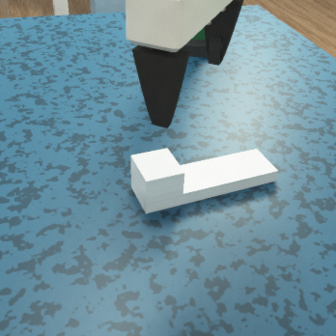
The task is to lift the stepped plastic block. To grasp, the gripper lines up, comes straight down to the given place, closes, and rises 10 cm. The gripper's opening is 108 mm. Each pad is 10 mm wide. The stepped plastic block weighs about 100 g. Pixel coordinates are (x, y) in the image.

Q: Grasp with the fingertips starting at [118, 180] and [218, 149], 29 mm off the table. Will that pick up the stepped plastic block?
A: Yes.
